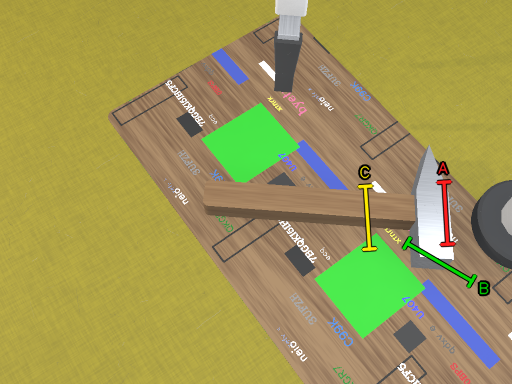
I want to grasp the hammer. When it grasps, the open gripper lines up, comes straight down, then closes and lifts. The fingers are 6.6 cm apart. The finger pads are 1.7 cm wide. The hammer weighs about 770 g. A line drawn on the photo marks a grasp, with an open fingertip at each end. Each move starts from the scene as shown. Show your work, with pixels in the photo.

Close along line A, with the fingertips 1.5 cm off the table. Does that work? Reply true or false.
Open fingertips: (447, 244) and (444, 182)
Way in: a finger hits the hammer at (441, 174).
Answer: false

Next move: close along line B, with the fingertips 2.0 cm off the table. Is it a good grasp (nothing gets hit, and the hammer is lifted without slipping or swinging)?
Open fingertips: (407, 243) and (471, 281)
Way in: clear.
The fingers overlap it by 1.1 cm from their tips.
They meet a corner or a slope.
That's too steep for friction to hold.
Answer: No
